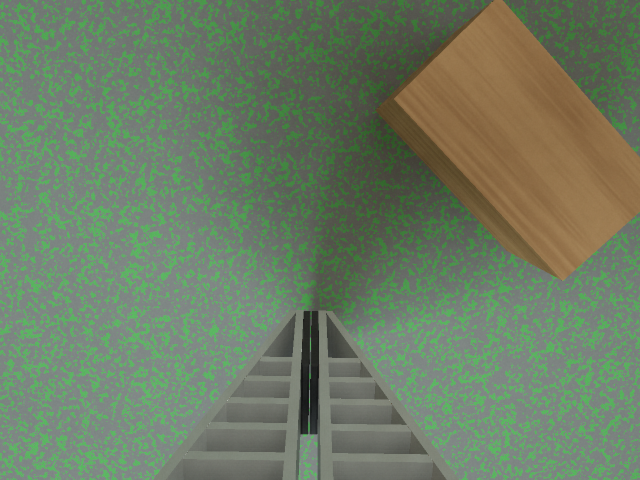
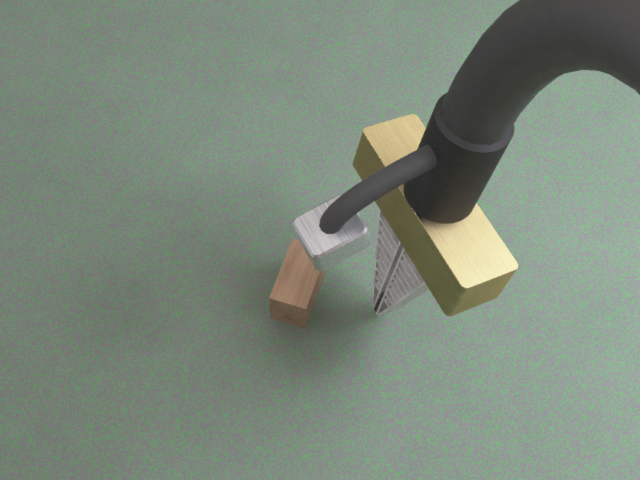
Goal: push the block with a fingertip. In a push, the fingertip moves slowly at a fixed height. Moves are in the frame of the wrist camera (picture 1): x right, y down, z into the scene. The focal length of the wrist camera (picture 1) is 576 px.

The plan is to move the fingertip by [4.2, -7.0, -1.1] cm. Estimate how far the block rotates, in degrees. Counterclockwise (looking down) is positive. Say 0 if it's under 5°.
-43

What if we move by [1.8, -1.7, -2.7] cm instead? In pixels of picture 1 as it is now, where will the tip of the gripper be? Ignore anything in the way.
[391, 283]

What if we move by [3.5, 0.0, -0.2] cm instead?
[445, 342]

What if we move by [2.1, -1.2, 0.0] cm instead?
[389, 294]

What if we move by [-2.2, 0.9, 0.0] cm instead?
[227, 375]

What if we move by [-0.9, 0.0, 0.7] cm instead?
[279, 337]
